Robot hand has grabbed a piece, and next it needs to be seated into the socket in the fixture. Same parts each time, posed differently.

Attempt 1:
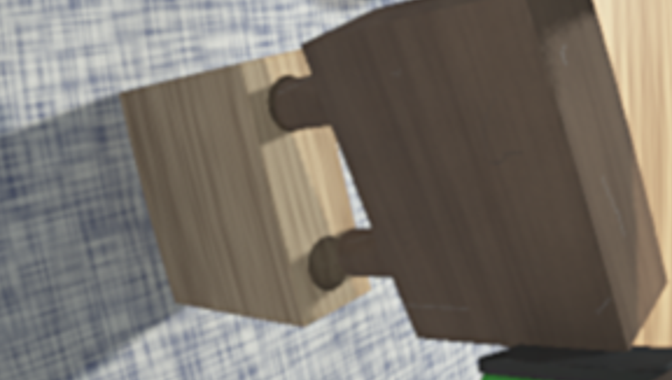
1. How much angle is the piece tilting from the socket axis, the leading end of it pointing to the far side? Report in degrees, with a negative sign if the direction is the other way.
-1
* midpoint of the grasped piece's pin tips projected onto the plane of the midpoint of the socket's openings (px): (321, 181)

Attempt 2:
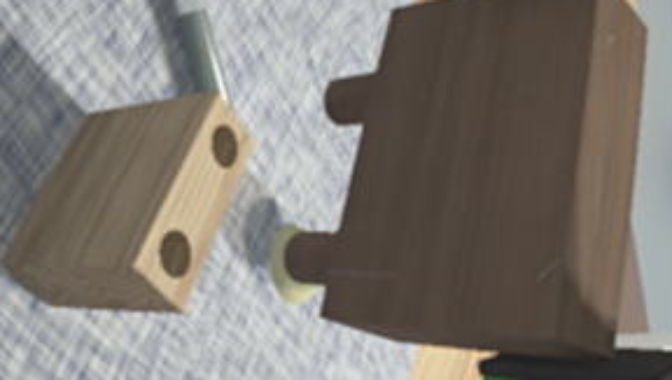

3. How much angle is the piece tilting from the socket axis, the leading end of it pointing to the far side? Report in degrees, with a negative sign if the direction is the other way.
15
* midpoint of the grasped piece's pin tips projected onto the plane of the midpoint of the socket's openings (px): (167, 190)

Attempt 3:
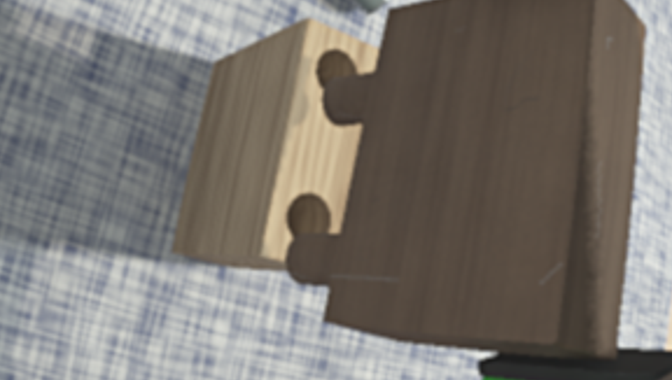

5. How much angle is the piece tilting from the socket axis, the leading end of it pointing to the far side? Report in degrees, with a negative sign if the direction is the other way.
-11
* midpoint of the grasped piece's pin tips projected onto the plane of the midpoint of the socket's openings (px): (294, 182)

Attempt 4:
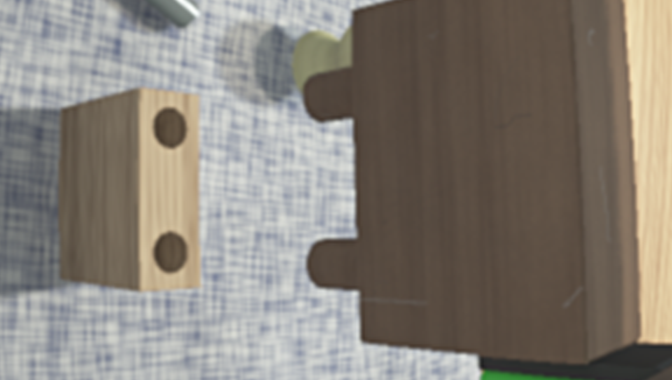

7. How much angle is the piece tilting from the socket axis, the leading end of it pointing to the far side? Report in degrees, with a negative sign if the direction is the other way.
0
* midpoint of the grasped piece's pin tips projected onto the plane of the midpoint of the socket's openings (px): (150, 190)

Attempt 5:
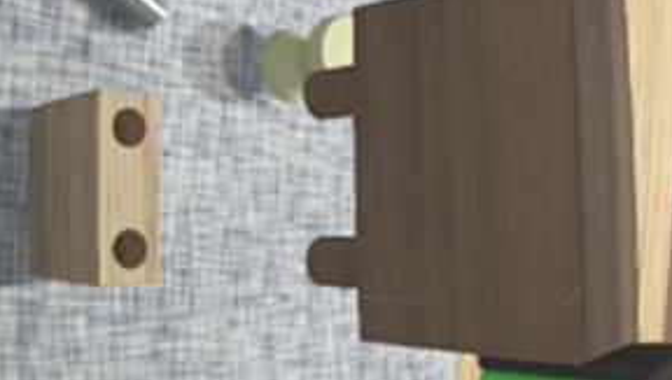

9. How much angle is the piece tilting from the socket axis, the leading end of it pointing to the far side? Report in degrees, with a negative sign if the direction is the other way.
0
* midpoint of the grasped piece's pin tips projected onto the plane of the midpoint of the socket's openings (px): (129, 188)

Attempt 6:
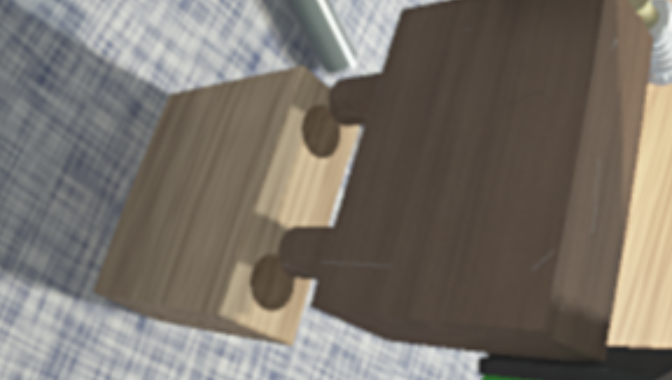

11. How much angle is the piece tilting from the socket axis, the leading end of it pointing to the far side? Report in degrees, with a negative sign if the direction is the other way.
0
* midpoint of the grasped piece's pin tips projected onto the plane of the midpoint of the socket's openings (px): (309, 175)

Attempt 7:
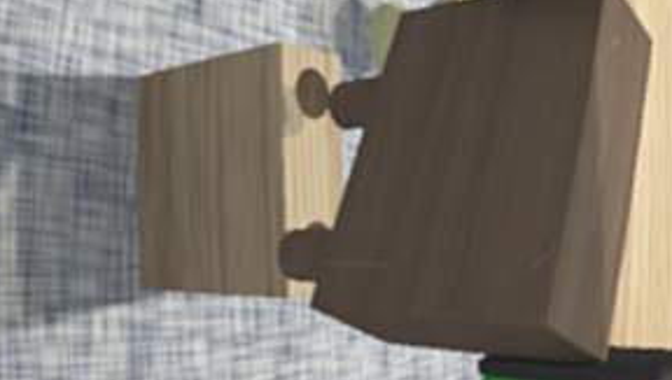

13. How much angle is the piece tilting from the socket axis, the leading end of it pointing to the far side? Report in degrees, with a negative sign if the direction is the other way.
6
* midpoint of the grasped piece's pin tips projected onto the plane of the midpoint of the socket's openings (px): (290, 180)

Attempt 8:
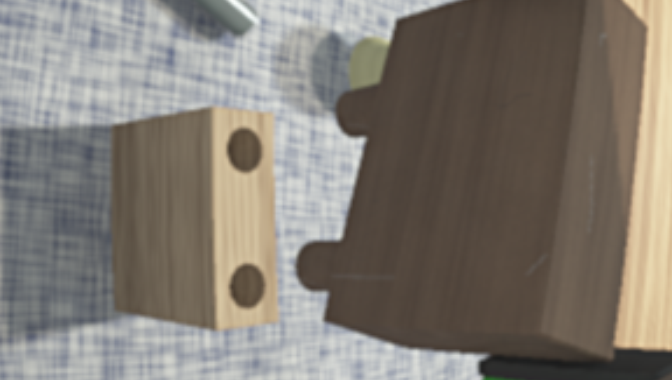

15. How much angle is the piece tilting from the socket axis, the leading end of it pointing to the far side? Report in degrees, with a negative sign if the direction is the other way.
5
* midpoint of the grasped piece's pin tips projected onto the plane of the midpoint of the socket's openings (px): (221, 192)
